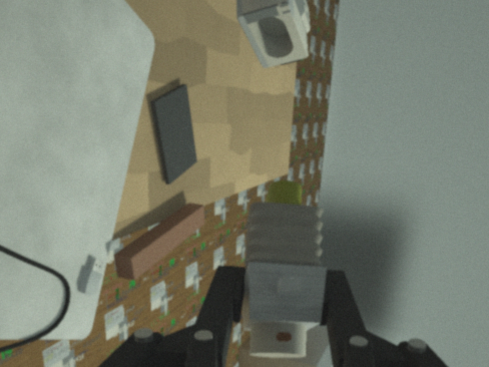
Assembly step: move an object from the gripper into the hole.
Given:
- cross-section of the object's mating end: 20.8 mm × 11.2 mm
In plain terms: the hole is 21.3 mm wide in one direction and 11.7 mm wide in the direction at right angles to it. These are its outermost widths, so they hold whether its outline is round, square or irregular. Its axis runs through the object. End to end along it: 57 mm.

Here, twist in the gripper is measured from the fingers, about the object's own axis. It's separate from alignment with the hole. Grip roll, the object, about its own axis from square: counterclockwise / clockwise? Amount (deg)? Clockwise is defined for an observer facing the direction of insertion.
clockwise, 6°
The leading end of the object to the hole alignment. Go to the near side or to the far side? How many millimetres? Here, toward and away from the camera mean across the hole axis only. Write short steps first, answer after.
Tip at [283, 191], hole at [274, 38]
Gap along the axis ≈ 61.7 mm
Pushed straight in, it lands at [275, 41]
Its miss has a component of 3.4 px to the far side
Scale that way ≈ 1.96 px/mm
Offset = 3.4 / 1.96 = 1.7 mm
Answer: near side, 1.7 mm
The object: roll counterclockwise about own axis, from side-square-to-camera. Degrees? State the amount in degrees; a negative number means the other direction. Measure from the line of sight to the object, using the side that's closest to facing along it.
-7
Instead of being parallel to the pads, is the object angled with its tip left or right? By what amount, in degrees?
0°
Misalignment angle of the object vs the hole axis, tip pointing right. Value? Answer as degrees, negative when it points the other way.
+5
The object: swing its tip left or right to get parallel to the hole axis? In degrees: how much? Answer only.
left, 5°
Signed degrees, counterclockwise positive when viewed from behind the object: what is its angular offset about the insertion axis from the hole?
-25
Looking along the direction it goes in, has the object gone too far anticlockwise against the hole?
No
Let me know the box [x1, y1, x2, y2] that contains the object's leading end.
[267, 180, 300, 202]
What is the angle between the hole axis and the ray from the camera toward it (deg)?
49°
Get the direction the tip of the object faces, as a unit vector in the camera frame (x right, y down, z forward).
[0.03, -0.98, 0.18]
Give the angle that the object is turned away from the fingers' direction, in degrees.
51°
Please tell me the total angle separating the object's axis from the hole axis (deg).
5°
